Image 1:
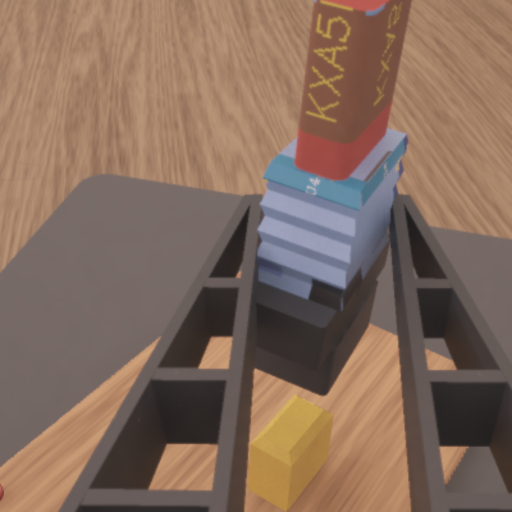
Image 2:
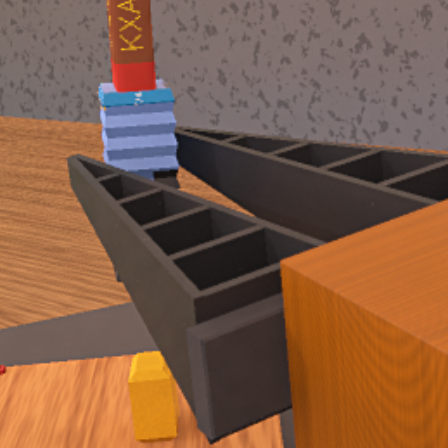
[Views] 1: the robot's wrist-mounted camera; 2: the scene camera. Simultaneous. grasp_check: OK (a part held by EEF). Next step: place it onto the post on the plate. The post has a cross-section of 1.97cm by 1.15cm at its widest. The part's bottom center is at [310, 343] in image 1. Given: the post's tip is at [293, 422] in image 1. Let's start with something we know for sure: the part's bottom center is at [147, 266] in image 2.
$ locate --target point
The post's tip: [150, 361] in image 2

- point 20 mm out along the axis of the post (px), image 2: [142, 292]
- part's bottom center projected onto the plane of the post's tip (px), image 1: [301, 427]
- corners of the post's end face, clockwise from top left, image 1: [297, 396], [323, 409], [289, 451], [262, 436]
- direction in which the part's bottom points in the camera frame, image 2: [0.06, 0.97, 0.23]
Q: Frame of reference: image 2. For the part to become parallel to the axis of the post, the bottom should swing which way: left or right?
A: right
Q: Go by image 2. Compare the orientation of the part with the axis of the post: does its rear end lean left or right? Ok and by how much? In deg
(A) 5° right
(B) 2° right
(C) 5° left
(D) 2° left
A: B
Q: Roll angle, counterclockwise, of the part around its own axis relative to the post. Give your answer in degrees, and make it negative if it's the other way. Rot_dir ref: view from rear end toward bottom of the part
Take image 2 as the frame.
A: 8
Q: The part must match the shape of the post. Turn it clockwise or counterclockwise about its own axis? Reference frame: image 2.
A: clockwise
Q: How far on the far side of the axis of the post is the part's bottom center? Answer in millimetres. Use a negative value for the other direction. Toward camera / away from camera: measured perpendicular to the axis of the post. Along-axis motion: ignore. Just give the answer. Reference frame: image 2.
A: -0.3
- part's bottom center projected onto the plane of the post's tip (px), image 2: [158, 360]
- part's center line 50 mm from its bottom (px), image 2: [133, 83]
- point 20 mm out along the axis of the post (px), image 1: [299, 362]
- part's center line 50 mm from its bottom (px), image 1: [342, 143]
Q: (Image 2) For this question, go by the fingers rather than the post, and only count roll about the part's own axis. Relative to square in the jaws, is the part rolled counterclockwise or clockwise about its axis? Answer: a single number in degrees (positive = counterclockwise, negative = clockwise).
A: -23
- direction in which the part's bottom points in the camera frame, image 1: [-0.11, 0.82, 0.57]
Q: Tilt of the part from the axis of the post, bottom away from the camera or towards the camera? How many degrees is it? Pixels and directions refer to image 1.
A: away, 1°
